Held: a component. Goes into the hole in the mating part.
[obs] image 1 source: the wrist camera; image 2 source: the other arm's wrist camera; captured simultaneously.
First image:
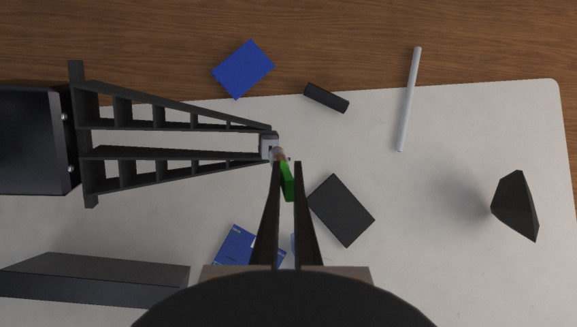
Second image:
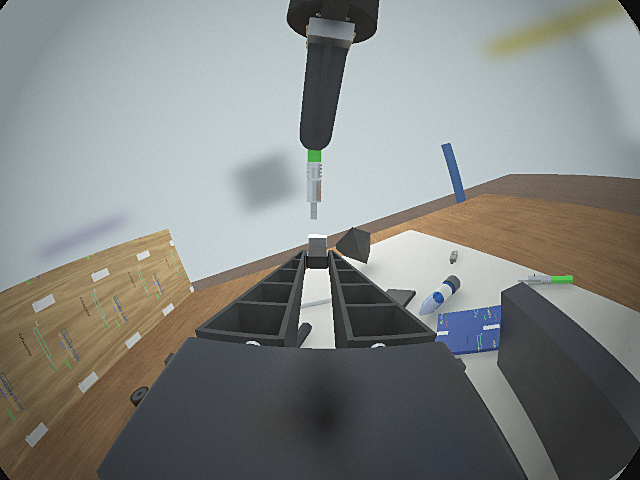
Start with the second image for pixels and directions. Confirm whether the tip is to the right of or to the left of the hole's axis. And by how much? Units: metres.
Left, 0.003 m
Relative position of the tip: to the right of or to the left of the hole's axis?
Left
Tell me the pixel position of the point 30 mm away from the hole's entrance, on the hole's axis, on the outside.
[318, 196]
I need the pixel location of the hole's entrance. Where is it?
[317, 236]
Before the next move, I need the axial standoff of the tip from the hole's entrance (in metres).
0.013 m
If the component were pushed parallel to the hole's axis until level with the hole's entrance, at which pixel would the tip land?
[313, 235]
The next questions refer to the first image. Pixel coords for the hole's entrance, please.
[270, 149]
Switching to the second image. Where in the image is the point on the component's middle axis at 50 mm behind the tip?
[314, 153]
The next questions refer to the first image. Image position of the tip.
[274, 149]
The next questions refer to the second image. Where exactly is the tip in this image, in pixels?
[313, 219]
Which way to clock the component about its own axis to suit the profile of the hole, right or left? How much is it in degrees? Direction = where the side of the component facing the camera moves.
Can't tell exactly from this view: probably between 19° left and 15° right. I'd look again from closer, or from another side.
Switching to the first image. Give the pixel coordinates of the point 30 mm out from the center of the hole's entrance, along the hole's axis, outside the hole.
[274, 162]
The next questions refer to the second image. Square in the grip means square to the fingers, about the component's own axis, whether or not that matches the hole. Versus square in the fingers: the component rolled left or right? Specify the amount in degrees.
Hard to tell from this view: probably between 10° left and 23° right. A closer look or another angle would help.
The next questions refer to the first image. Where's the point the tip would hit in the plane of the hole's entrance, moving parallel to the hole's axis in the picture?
[273, 145]
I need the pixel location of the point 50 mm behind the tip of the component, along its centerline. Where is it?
[284, 175]
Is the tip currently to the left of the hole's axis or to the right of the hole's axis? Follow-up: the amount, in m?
Right, 0.003 m
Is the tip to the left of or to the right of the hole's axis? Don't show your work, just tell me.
Right
